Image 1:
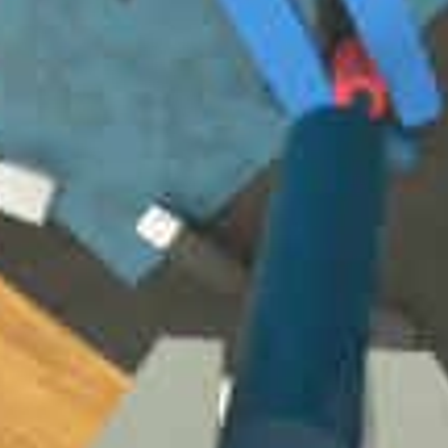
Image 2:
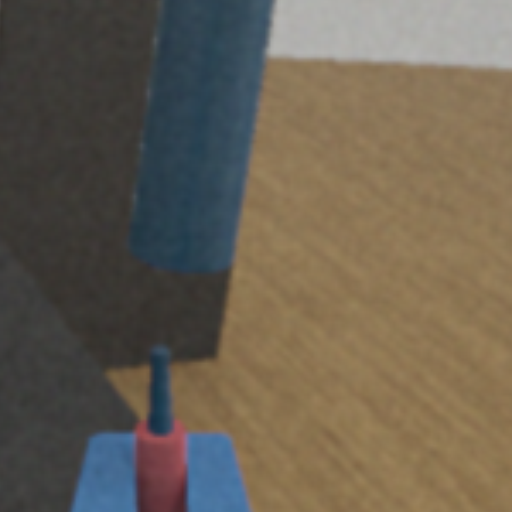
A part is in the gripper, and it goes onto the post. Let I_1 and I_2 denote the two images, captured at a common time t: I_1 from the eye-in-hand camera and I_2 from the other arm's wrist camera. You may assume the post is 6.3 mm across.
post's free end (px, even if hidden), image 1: x=363, y=127
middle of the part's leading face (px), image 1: x=336, y=150
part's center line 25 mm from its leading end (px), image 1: x=316, y=273
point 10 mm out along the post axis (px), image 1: x=367, y=158
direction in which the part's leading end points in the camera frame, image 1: [0.04, -0.42, 0.91]
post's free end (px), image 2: x=159, y=350
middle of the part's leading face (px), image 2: x=180, y=254
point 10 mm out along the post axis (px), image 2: x=159, y=267
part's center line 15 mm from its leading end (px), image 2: x=201, y=113
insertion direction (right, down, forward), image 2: [0.01, 0.91, 0.41]
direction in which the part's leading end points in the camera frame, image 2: [-0.13, 0.93, 0.34]
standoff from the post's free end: 12.7 mm
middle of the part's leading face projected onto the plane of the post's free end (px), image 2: x=180, y=363
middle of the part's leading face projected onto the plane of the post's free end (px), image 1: x=333, y=112
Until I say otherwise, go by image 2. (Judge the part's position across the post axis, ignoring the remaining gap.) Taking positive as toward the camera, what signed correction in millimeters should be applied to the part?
-3.1 mm
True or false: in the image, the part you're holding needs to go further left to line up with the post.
True
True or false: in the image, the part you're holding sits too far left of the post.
False
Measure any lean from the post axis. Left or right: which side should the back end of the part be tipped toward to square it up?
Left
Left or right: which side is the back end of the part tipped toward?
Right
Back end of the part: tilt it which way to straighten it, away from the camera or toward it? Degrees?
Toward the camera, 4°
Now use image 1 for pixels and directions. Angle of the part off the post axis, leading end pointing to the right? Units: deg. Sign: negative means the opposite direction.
6
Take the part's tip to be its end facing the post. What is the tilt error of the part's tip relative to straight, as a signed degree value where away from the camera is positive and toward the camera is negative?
-6°
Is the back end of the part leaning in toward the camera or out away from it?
away
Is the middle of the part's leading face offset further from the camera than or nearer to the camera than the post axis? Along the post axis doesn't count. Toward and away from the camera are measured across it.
nearer
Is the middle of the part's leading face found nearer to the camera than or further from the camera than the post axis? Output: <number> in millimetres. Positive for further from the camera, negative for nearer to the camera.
-2.2
